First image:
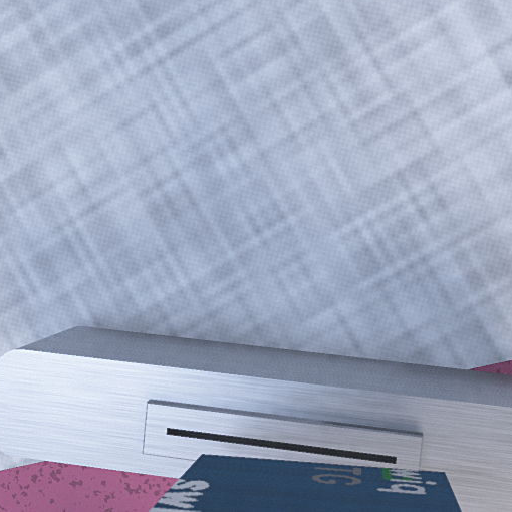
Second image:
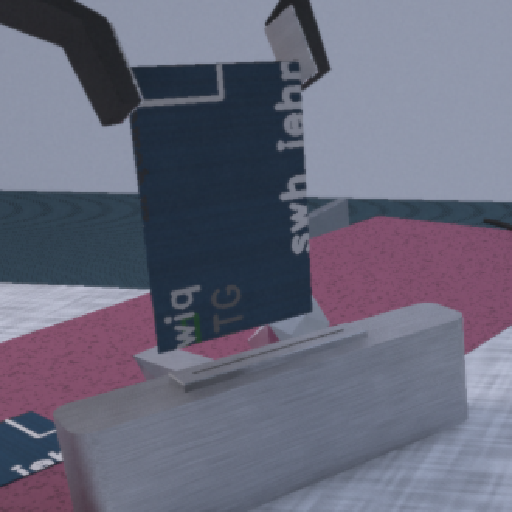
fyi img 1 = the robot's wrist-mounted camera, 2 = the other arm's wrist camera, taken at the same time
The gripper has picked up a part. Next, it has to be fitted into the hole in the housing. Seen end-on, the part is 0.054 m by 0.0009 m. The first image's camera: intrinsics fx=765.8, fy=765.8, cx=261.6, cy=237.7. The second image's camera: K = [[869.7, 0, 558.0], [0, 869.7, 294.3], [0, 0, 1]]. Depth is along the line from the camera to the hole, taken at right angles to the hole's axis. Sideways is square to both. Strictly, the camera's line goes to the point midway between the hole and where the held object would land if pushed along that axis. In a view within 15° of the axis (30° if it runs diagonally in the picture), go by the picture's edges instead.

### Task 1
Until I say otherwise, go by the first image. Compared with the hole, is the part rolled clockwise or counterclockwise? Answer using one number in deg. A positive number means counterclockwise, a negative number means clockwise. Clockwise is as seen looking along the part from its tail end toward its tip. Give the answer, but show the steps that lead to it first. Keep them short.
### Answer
Across its tip, its midline runs from (207, 456) to (438, 473)
Matched to the hole, that would run from (208, 449) to (437, 480)
So it's rolled about 3° counterclockwise
Answer: 3
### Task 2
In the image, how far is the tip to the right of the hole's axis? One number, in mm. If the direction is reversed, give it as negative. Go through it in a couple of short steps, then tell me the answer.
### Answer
Tip at (320, 464), hole at (279, 445)
Gap along the axis ≈ 9.5 mm
Pushed straight in, it lands at (322, 451)
Its miss has a component of 43.3 px right
Scale that way ≈ 4.27 px/mm
Offset = 43.3 / 4.27 = 10.1 mm
Answer: 10.1
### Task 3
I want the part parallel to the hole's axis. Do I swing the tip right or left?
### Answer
left
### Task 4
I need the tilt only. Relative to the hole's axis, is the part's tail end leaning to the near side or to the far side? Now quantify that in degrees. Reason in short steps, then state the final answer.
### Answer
If it were straight, the part would be seen about 18° from end-on
It's seen about 14° from end-on
Its tail end leans 18 - 14 = 4° to the near side, so its tip points to the far side
Answer: near side, 4°
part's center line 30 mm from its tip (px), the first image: (311, 503)
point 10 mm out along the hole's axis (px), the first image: (275, 458)
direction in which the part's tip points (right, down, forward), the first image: [0.13, 0.05, 0.99]
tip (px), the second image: (240, 331)
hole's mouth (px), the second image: (273, 350)
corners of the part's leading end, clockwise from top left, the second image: (162, 352), (307, 312), (309, 313), (163, 353)
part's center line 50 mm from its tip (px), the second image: (227, 182)
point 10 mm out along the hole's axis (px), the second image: (269, 322)
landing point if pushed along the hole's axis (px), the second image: (244, 358)
